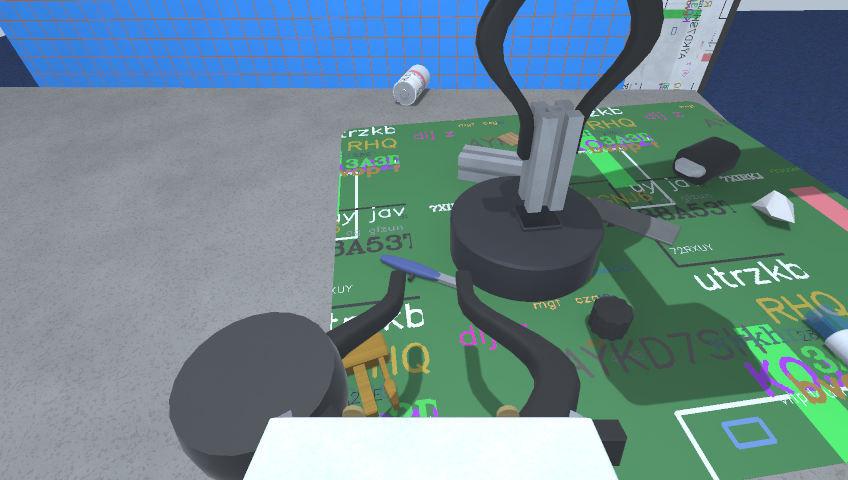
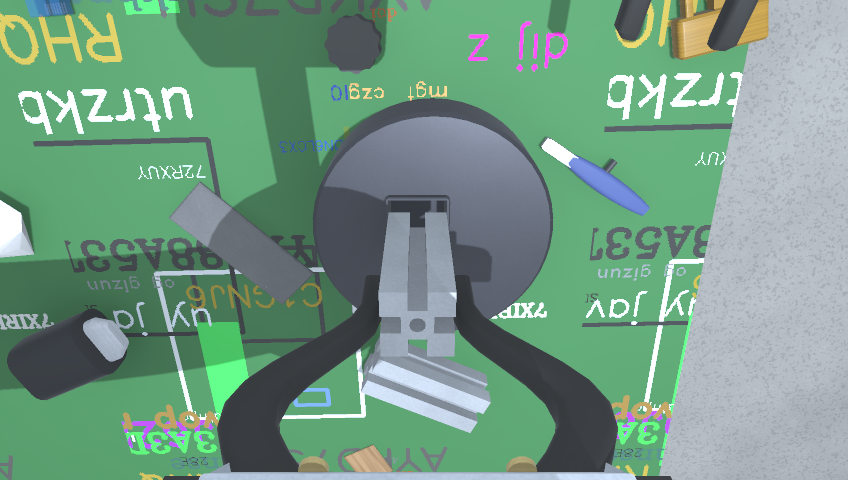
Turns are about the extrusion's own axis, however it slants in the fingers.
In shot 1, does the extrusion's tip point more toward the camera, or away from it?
Away
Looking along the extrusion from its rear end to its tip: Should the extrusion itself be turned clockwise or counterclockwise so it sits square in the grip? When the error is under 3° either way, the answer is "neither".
neither
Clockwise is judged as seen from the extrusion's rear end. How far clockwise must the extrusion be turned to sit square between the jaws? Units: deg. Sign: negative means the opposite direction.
0
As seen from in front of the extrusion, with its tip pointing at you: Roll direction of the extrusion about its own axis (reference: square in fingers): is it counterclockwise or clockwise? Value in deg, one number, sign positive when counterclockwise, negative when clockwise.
0
